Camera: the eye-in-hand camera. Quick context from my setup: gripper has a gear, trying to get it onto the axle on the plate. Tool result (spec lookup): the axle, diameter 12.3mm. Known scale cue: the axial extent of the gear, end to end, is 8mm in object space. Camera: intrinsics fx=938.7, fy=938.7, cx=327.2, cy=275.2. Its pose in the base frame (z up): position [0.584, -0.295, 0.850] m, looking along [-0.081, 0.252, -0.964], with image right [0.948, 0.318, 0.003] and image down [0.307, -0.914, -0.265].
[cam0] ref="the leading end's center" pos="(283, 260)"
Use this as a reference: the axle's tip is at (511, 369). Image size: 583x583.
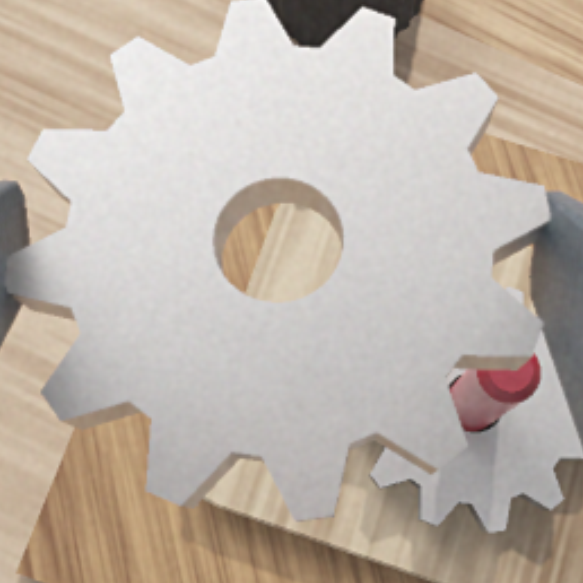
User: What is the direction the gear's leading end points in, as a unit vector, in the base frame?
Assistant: [0.02, 0.00, -1.00]
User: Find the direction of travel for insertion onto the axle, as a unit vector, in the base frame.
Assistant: [0.00, 0.00, -1.00]
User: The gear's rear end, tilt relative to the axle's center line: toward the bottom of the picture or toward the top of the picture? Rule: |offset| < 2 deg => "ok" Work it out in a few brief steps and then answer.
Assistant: Leading end at (283, 260)
10 mm back along its center line: (277, 233)
If it were straight, that would be at (279, 234)
The difference has a component of 0.1 px toward the top of the picture
At about 9.0 px/mm, that's 0.1 / 9.0 = 0.0 mm
Its rear end leans asin(0.0 / 10) = 0° that way
So: ok
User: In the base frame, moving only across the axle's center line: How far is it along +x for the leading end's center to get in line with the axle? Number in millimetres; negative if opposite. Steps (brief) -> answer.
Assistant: Move right ≈ 39.7 mm, along [0.95, 0.32, 0.00]
Move toward the bottom of the picture ≈ 1.0 mm, along [0.32, -0.95, 0.00]
x: 39.7 × 0.95 + 1.0 × 0.32 = 38.0 mm
So: +38.0
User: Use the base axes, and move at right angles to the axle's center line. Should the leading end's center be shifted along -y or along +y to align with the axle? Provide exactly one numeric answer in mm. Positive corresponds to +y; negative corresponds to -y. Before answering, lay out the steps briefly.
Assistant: Move right ≈ 39.7 mm, along [0.95, 0.32, 0.00]
Move toward the bottom of the picture ≈ 1.0 mm, along [0.32, -0.95, 0.00]
y: 39.7 × 0.32 + 1.0 × -0.95 = 11.8 mm
So: +11.8
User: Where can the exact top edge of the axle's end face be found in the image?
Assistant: (509, 347)
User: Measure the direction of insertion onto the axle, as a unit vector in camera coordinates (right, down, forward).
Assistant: [0.00, 0.26, 0.96]
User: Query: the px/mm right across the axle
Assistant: 5.3
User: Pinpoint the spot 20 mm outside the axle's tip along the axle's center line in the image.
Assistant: (534, 349)
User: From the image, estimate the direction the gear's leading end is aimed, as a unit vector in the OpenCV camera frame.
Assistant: [0.02, 0.27, 0.96]
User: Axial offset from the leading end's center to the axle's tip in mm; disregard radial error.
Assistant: Unclear when looking along the axis: roughly 61 to 80 mm. A look from the side would help.
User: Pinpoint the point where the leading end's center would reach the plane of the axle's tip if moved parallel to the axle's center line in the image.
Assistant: (298, 364)
